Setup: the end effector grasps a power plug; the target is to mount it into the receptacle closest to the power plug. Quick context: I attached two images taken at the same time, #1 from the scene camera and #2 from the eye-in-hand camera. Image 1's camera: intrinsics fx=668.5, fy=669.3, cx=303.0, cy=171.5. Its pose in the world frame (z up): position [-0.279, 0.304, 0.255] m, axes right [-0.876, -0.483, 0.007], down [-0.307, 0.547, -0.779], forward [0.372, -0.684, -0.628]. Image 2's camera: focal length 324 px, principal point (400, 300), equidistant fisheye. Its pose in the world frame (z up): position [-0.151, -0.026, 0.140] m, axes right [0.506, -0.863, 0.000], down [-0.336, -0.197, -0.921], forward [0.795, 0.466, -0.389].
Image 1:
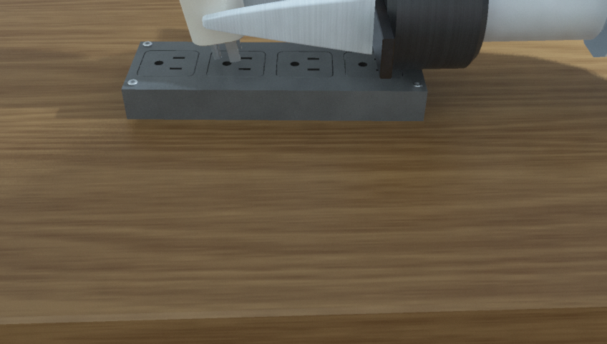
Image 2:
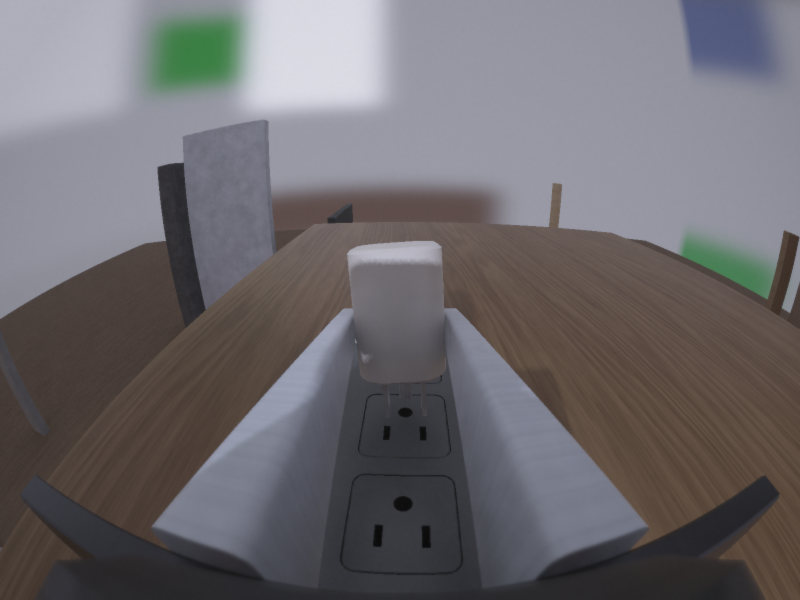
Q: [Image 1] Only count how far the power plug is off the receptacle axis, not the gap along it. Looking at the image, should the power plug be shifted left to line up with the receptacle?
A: No
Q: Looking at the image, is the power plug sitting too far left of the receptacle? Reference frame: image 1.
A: Yes
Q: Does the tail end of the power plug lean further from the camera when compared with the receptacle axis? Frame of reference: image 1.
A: No
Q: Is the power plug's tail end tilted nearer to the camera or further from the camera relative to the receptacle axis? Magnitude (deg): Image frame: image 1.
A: Nearer, 3.1 degrees
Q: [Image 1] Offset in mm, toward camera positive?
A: -1 mm
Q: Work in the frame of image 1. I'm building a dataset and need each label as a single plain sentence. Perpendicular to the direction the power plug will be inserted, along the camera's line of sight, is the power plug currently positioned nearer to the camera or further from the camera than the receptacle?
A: It is positioned further from the camera.
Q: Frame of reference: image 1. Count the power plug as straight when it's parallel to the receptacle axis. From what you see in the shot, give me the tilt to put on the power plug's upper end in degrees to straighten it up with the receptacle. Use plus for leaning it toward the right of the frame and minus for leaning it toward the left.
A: 10.0°
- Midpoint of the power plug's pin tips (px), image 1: (227, 56)
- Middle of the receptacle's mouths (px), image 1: (236, 63)
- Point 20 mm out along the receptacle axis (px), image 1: (234, 32)
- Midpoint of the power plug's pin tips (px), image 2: (406, 405)
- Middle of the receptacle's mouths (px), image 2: (405, 423)
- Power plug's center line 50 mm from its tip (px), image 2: (396, 268)
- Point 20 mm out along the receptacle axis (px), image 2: (405, 380)
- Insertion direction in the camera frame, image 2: [0.00, 0.92, 0.39]
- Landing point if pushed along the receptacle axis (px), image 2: (406, 413)
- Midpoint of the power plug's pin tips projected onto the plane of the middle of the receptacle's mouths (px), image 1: (228, 63)
